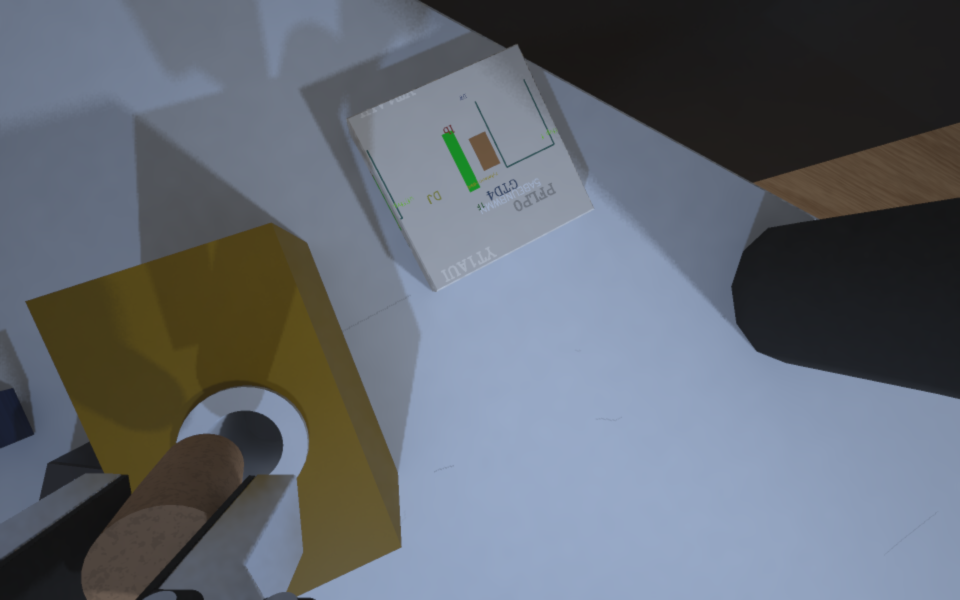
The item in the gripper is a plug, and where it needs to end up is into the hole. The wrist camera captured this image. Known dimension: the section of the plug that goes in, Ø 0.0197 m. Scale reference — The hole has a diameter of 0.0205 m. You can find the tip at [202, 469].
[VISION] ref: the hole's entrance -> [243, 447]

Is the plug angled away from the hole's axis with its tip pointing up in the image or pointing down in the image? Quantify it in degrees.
Up, 4°

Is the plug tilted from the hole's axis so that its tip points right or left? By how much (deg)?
Left, 10°

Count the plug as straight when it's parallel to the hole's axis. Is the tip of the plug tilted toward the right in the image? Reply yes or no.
no

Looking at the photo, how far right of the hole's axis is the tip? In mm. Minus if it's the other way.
-4.6

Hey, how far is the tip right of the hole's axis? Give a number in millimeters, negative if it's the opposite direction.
-4.6
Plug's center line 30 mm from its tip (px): [169, 544]
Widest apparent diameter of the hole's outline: 81 px
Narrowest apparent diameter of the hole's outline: 73 px
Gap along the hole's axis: 15.1 mm
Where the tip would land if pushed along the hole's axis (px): [225, 447]
